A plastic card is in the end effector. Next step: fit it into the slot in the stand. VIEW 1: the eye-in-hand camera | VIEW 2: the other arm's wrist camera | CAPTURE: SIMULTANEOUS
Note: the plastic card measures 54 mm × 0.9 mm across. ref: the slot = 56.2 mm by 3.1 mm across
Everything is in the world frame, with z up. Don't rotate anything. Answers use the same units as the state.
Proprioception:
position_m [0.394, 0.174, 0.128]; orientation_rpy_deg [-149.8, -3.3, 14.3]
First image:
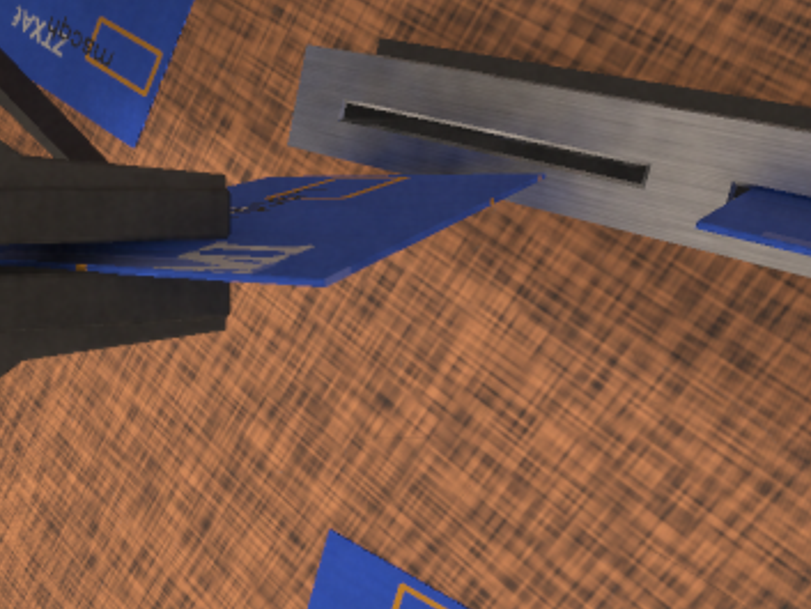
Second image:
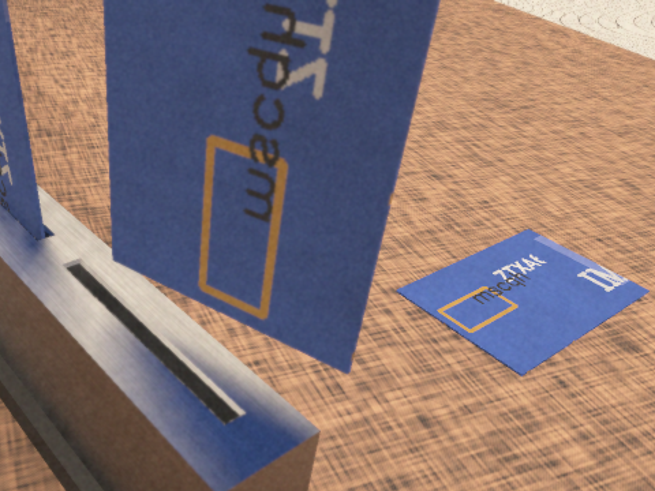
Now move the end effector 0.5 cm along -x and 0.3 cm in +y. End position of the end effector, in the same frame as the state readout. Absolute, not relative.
[0.389, 0.177, 0.128]
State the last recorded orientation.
[-149.8, -3.3, 14.3]
